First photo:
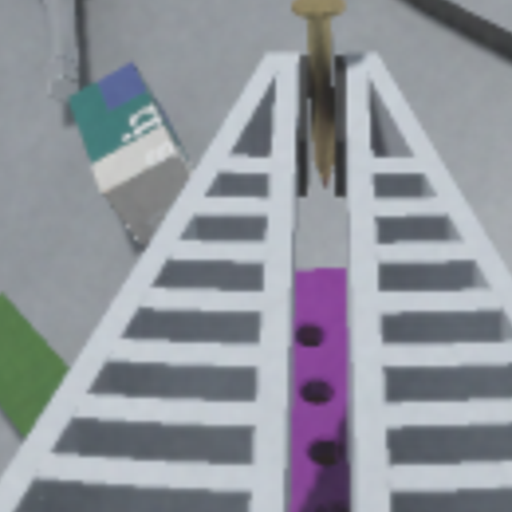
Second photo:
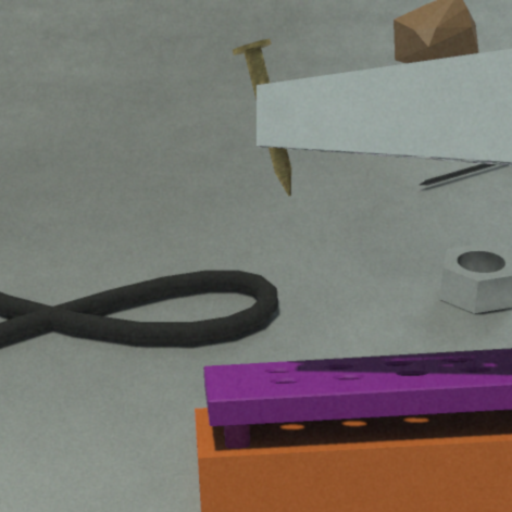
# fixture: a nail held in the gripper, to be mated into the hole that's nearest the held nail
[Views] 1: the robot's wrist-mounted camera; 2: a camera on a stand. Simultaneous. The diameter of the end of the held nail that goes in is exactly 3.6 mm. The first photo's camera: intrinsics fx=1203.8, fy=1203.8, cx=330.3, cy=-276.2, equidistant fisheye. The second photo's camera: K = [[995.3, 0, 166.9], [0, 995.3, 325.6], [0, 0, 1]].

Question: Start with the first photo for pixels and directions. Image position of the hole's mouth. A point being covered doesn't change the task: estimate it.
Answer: (310, 333)
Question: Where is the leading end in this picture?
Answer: (325, 187)
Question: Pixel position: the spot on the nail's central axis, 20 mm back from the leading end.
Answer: (321, 73)
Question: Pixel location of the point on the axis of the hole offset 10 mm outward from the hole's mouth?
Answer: (312, 296)
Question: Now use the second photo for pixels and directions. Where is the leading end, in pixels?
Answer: (289, 196)
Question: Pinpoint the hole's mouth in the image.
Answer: (285, 380)
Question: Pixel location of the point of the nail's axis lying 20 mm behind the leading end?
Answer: (265, 100)
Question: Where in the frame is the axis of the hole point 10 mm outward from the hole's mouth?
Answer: (283, 333)
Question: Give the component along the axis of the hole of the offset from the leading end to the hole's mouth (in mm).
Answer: 38.3
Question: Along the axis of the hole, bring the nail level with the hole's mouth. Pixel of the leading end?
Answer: (298, 379)
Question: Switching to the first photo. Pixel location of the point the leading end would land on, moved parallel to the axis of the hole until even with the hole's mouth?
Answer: (317, 344)
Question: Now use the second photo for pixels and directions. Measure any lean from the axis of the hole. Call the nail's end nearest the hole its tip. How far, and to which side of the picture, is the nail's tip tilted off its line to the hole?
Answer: 12° to the right
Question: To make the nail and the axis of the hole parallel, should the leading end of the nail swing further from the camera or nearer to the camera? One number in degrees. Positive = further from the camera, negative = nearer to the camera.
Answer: -4
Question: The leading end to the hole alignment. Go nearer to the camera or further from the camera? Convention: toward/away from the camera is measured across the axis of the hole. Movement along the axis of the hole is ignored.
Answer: Nearer
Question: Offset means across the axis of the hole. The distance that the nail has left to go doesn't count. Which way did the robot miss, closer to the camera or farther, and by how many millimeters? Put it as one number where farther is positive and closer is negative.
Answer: +1.2 mm
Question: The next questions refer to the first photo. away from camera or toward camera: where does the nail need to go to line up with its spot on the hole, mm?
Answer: away from camera, 2.5 mm
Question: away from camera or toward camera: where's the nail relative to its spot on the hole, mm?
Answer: toward camera, 2.5 mm
